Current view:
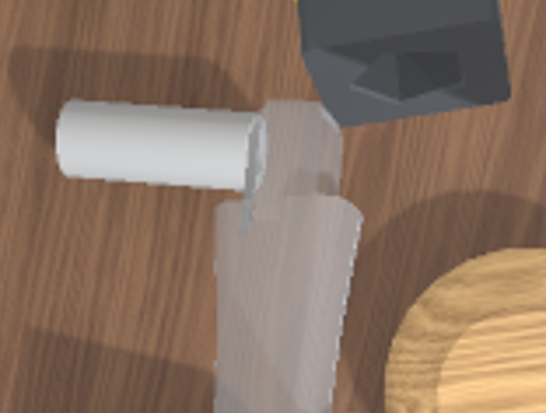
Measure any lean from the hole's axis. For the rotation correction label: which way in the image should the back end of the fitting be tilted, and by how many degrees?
Right, 8.8°
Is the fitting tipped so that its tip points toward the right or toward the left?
Its tip points toward the right.
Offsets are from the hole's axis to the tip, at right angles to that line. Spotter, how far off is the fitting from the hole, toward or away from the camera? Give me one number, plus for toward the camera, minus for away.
-2 mm
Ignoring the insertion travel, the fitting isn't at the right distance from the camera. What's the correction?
Bring it closer to the camera.
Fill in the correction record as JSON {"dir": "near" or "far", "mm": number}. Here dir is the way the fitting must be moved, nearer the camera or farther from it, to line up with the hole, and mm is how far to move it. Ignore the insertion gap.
{"dir": "near", "mm": 2}
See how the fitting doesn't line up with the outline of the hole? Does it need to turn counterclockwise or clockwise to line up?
clockwise
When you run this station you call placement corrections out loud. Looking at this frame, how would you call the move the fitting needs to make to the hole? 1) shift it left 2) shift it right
2
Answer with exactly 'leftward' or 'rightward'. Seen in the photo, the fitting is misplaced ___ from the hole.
leftward
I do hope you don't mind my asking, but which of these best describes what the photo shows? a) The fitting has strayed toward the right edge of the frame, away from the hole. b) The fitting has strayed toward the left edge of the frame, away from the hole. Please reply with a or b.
b
